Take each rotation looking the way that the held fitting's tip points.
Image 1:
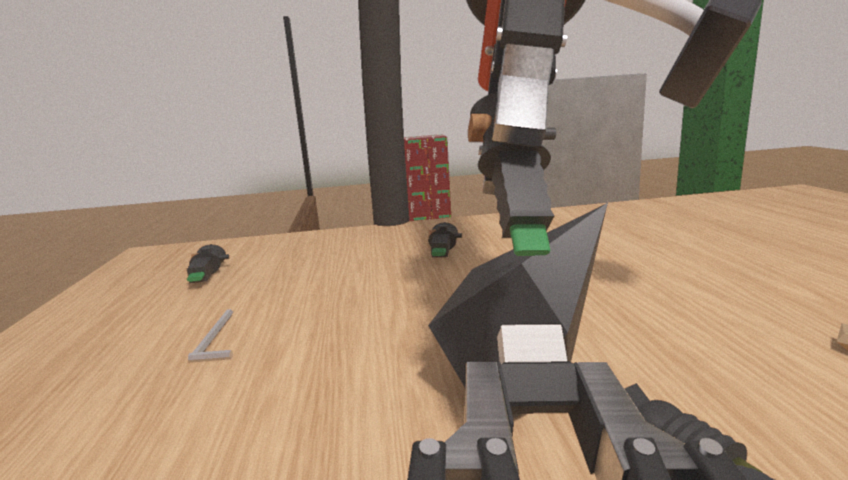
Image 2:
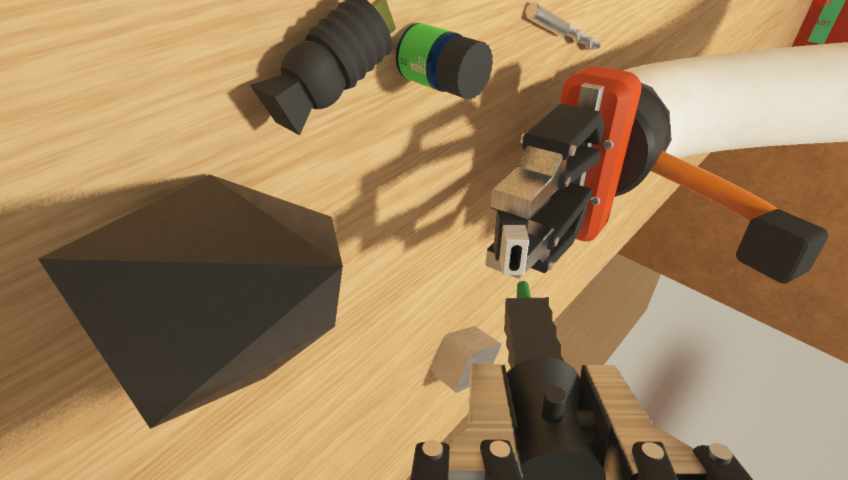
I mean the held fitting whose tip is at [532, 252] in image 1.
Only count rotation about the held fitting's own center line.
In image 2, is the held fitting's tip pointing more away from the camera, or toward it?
away
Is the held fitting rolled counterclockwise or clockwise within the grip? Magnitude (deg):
counterclockwise, 4 deg
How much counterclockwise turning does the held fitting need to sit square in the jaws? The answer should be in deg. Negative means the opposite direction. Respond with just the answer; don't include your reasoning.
-4
